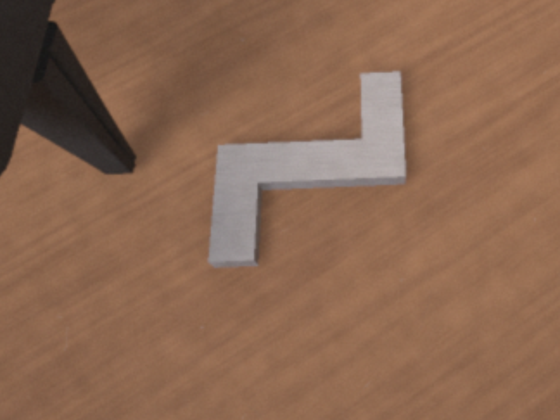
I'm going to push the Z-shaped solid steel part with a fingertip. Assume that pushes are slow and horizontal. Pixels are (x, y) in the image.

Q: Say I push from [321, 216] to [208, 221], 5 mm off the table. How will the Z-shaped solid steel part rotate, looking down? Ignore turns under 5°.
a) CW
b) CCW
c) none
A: a
